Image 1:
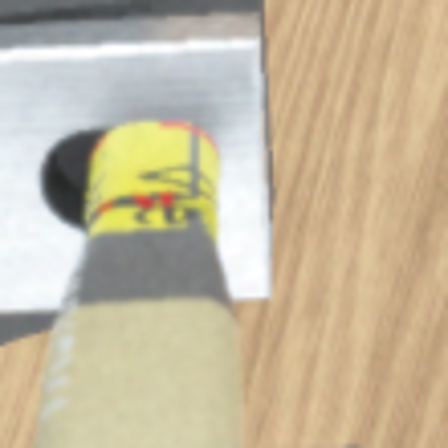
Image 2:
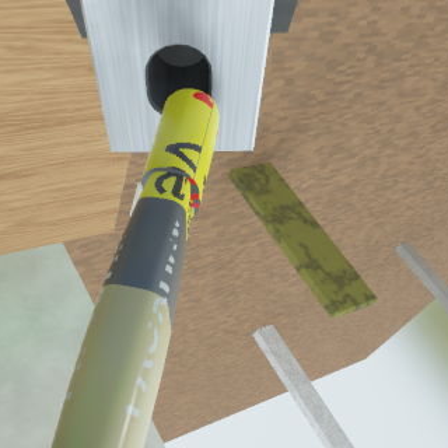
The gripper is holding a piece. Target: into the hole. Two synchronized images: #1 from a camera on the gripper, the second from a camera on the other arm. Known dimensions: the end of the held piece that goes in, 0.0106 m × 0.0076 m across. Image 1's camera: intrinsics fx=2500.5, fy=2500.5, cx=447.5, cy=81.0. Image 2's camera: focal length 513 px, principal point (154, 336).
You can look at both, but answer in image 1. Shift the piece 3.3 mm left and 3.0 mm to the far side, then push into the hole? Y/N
No. Swing the piece's tail end 4° left and 10° to the near side, pivoting on its tip. Then make that move, and slide it straight in.
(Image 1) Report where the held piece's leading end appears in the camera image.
(156, 162)
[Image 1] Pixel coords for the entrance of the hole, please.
(110, 180)
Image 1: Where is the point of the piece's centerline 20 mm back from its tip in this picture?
(150, 277)
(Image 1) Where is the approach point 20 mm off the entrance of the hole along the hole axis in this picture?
(90, 252)
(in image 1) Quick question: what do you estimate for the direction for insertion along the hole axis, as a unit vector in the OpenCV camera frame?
[-0.06, -0.23, 0.97]
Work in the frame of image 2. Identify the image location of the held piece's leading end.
(192, 118)
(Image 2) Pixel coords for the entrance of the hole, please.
(178, 84)
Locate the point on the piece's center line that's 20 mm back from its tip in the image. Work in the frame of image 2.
(158, 237)
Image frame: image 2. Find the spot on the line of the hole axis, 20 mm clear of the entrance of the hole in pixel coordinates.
(171, 205)
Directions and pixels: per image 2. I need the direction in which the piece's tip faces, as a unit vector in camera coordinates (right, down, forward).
[0.24, -0.90, 0.36]
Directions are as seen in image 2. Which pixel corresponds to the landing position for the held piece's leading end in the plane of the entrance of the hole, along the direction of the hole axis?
(192, 108)
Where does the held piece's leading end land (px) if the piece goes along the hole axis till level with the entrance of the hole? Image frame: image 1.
(157, 156)
